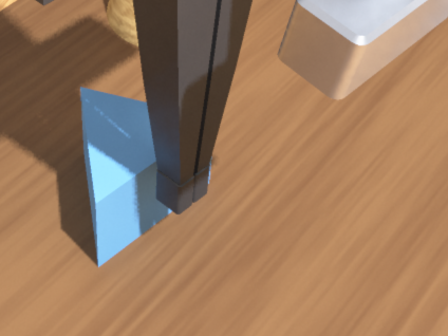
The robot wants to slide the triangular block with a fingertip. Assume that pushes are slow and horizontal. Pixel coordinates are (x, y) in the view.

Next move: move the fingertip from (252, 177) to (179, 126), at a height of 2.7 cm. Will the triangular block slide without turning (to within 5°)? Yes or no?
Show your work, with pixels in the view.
In the view, it goes mostly left.
The center of mass is at (130, 167). Projected to the push's height, it's at (130, 156).
The push's line passes above the center of mass.
Pushing left, above the center of mass, turns it counterclockwise.
Answer: No
